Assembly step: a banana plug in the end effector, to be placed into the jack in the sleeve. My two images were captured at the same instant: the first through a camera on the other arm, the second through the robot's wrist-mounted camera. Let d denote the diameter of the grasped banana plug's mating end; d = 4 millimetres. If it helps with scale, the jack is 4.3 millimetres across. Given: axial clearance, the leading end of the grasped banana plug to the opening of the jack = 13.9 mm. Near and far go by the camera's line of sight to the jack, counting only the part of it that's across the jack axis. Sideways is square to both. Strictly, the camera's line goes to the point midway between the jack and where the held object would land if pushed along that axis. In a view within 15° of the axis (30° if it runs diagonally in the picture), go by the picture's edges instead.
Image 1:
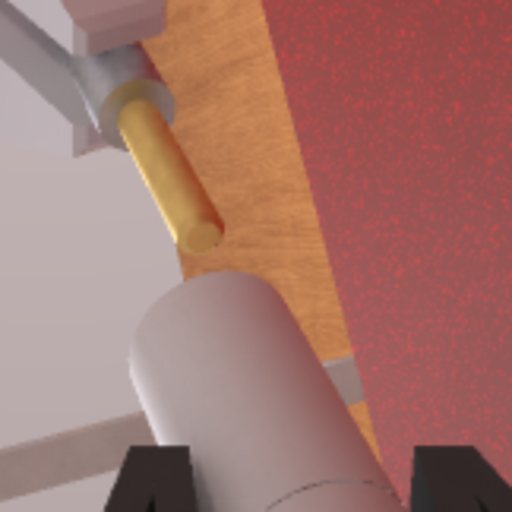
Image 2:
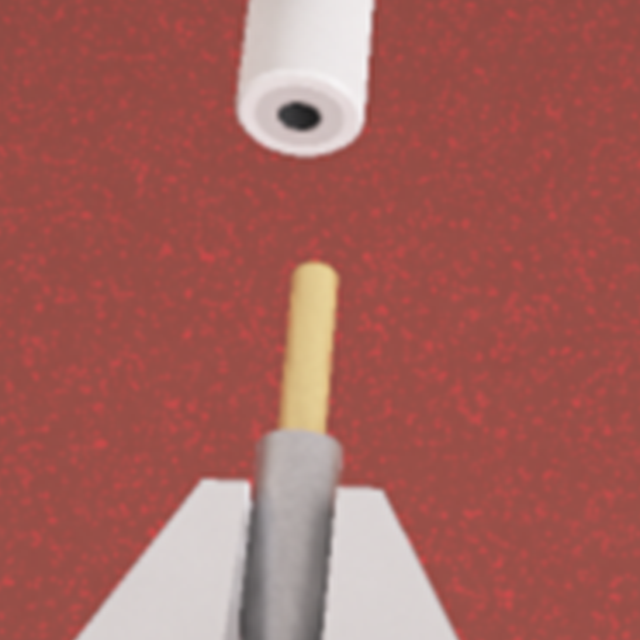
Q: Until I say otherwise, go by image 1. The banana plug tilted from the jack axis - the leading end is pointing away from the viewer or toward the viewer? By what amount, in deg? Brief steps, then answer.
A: Leading end at (203, 237)
20 mm back along its center line: (130, 103)
If it were straight, that would be at (130, 103)
The difference has a component of 0.0 px away from the viewer
At about 9.28 px/mm, that's 0.0 / 9.28 = 0.0 mm
Its back end leans asin(0.0 / 20) = 0° that way
Answer: 0°
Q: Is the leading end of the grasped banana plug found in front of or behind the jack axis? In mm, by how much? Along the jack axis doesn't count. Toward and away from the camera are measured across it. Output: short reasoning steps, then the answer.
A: Image 1: leading end at (203, 237), jack at (209, 340)
Image 2: leading end at (315, 271), jack at (299, 116)
Let g be the gap along the axis, d the offset away from image 1's camera, and s the offset to the right in image 1
s ≈ 3.1 mm
In image 1 it looks 6.8 mm out along the axis: 0.69 g - 0.72 d + 0.01 s = 6.8
In image 2 it looks 13.4 mm out along the axis: 0.77 g + 0.2 d + 0.61 s = 13.4
Solving: g = 13.9 mm, d = 3.9 mm
Answer: behind, 3.9 mm
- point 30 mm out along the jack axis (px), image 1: (94, 109)
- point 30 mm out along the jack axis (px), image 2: (270, 402)
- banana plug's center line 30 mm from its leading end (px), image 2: (287, 583)
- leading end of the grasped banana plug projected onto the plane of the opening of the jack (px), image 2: (326, 148)
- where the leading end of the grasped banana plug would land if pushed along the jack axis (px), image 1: (268, 359)
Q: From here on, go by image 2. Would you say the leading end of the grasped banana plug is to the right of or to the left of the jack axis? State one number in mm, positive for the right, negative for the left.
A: 2.8
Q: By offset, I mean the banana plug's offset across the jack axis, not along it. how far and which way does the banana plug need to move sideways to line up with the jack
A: 2.8 mm left
